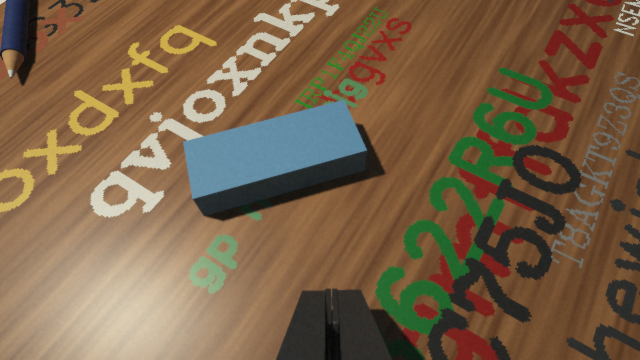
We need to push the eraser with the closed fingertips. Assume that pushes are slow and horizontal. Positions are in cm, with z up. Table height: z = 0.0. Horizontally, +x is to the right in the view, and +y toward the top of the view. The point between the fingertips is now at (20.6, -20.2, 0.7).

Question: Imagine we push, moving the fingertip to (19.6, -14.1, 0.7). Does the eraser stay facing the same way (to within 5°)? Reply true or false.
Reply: false

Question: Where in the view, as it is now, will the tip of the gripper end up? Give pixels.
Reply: (300, 128)

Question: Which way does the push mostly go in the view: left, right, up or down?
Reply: up

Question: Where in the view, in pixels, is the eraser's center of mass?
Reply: (276, 156)

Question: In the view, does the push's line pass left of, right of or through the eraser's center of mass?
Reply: Right of it
